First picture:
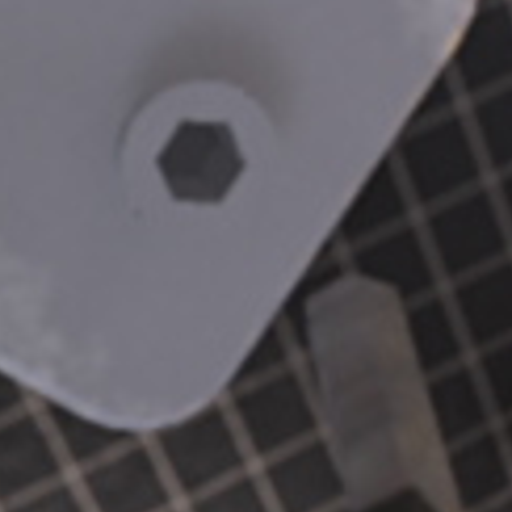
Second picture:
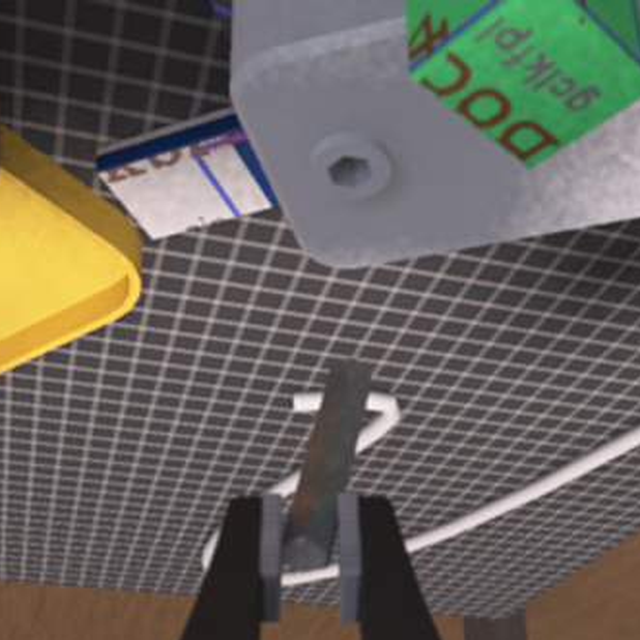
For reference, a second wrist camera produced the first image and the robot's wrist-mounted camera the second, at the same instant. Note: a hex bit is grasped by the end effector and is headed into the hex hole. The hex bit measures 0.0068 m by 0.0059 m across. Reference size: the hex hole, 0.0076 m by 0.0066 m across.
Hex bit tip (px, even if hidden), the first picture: (351, 309)
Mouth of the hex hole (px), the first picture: (201, 162)
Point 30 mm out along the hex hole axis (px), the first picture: (314, 271)
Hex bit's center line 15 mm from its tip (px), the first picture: (393, 464)
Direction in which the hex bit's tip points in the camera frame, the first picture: [-0.20, -0.70, 0.69]
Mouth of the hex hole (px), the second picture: (350, 172)
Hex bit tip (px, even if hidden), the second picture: (352, 373)
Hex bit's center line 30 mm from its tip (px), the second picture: (310, 531)
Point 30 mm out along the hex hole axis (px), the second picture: (355, 333)
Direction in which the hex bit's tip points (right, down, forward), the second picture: [0.20, -0.71, 0.68]
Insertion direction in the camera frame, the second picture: [-0.01, -0.91, 0.42]
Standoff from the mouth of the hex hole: 36.7 mm
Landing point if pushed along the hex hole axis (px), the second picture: (345, 172)
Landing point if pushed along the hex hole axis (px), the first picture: (206, 168)

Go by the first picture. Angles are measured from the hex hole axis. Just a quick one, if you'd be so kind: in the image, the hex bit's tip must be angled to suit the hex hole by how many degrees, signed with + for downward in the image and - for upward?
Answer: +21°

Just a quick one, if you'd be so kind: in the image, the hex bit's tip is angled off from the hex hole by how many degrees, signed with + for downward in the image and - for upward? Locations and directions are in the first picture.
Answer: -21°

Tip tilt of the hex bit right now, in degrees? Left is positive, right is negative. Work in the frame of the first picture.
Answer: -8°

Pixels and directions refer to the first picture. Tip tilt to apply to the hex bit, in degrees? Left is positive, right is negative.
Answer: +8°

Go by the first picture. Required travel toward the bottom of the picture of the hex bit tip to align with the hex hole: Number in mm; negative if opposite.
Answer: -0.6

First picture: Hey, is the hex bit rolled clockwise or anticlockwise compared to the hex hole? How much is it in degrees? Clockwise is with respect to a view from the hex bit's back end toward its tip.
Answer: Clockwise, 16°

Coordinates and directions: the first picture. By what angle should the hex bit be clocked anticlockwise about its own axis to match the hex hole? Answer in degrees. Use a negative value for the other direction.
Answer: 16

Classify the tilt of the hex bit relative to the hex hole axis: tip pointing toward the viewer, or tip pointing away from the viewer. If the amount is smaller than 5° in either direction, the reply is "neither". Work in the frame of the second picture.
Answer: Away

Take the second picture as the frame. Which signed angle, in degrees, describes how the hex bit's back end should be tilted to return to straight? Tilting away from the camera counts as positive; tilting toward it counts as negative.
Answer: +19°
